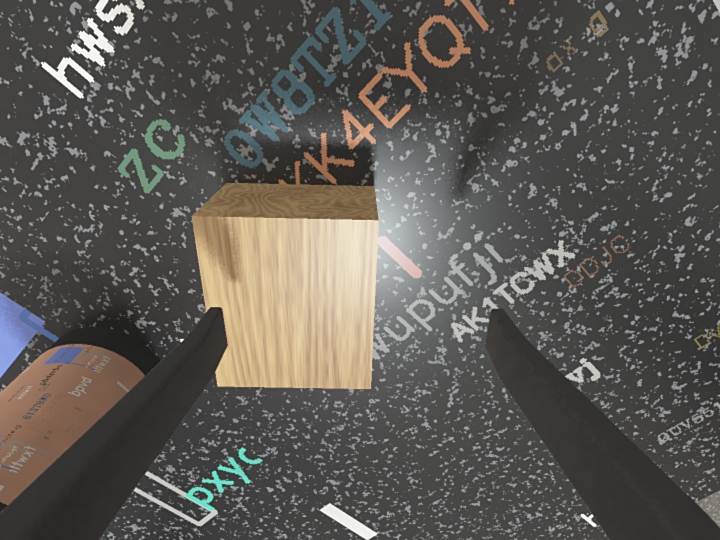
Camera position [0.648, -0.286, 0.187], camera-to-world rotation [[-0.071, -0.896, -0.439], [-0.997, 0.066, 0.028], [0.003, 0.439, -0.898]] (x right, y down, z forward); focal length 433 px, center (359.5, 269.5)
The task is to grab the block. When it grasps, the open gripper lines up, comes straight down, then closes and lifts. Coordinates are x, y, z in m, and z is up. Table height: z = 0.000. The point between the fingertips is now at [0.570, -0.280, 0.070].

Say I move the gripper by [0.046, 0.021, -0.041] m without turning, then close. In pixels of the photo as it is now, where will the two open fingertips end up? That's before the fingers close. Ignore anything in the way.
[174, 159] and [407, 161]

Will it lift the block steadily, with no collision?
No.

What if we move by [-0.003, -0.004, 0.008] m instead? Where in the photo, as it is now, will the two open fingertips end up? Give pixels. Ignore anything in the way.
[231, 350] and [506, 352]

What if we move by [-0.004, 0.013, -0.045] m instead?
[225, 276] and [426, 278]

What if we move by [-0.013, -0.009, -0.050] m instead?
[283, 286] and [475, 287]

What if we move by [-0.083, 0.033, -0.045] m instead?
[218, 420] and [386, 420]
